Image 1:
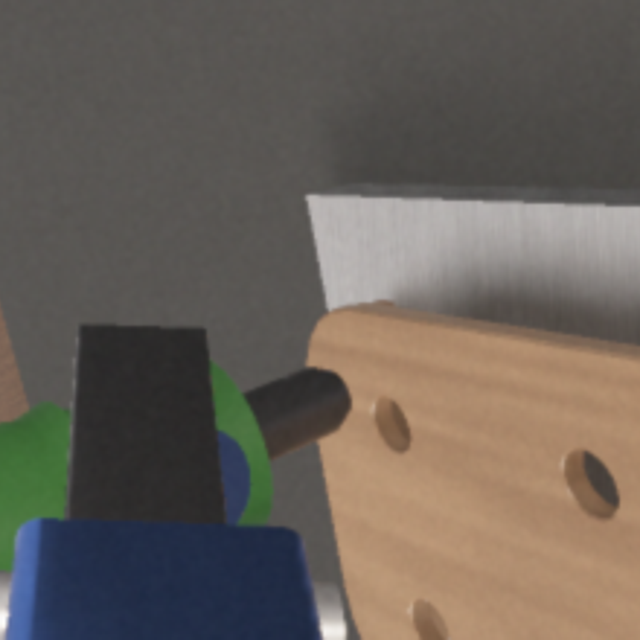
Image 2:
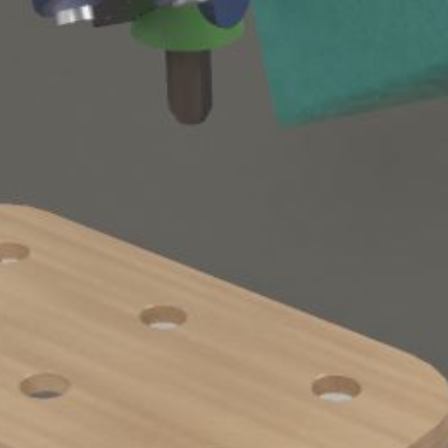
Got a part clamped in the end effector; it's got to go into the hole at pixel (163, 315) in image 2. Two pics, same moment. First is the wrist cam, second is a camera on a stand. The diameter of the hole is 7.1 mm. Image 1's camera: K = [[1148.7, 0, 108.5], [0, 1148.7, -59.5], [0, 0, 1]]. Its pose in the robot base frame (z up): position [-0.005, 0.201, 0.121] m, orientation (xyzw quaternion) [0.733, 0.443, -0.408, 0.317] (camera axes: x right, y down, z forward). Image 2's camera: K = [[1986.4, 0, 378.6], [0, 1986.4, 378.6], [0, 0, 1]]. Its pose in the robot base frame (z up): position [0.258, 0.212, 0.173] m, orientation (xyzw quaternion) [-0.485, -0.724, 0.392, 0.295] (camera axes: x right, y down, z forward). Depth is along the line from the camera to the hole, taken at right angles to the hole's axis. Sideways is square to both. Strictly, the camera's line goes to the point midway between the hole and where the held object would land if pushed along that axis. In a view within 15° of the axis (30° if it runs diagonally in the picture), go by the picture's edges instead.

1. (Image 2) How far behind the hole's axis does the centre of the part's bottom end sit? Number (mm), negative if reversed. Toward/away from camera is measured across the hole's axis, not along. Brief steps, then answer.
Image 2: tip at [190, 118], hole at [163, 315]
Image 1: tip at [337, 392], hole at [589, 484]
Let g be the gap along the axis, d the offset away from image 2's camera, and s the offset to the right in image 2
s ≈ 4.3 mm
In image 2 it looks 29.9 mm out along the axis: 0.87 g + 0.49 d = 29.9
In image 1 it looks -17.0 mm across the axis (down is positive): -0.98 d - 0.19 s = -17.0
Solving: g = 25.1 mm, d = 16.5 mm
=> +16.5
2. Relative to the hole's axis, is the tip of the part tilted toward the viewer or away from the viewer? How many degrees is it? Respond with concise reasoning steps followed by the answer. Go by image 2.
If it were straight, the part would be seen about 66° from end-on
It's seen about 64° from end-on
Its tail end leans 66 - 64 = 2° toward the viewer, so its tip points away from the viewer
=> Away, 2 degrees
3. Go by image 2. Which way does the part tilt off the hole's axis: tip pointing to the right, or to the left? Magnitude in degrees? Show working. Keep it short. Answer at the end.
Tip at [190, 118]
10 mm back along its center line: [188, 57]
If it were straight, that would be at [190, 56]
The difference has a component of 2.3 px to the left
At about 6.74 px/mm, that's 2.3 / 6.74 = 0.3 mm
Its tail end leans asin(0.3 / 10) = 2° that way, so its tip points to the right
=> Right, 2 degrees
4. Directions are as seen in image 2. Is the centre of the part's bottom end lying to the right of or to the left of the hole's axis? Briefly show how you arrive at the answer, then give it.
Tip at [190, 118], hole at [163, 315]
Gap along the axis ≈ 25.0 mm
Pushed straight in, it lands at [191, 264]
Its miss has a component of 28.0 px to the right
Scale that way ≈ 6.5 px/mm
Offset = 28.0 / 6.5 = 4.3 mm
=> Right
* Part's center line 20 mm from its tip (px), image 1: [175, 461]
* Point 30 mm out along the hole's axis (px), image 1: [374, 585]
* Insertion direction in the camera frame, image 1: [0.88, -0.10, 0.47]
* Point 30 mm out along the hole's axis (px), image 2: [161, 133]
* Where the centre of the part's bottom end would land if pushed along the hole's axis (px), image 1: [508, 330]
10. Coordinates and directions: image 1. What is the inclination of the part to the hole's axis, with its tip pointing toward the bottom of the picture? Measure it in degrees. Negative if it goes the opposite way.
-2
